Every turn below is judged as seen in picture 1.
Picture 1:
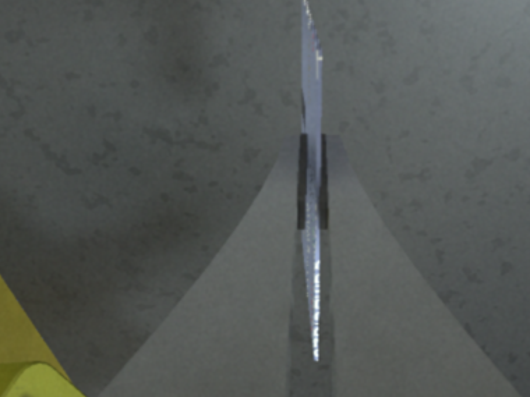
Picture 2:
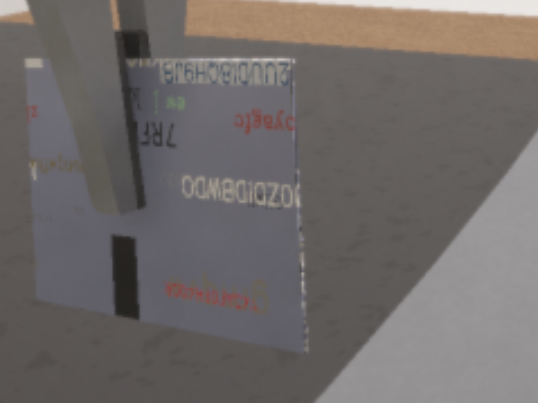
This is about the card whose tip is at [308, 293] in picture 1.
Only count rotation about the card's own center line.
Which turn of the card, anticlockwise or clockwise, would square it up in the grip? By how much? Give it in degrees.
5° clockwise
